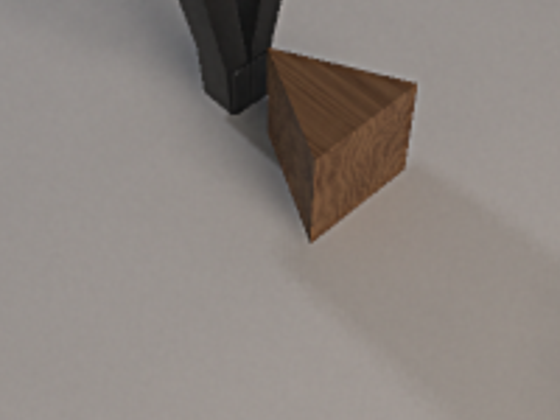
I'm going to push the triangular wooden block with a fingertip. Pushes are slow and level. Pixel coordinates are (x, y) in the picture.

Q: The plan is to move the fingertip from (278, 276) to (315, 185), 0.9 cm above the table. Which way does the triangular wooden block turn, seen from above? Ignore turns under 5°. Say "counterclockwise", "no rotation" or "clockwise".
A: counterclockwise
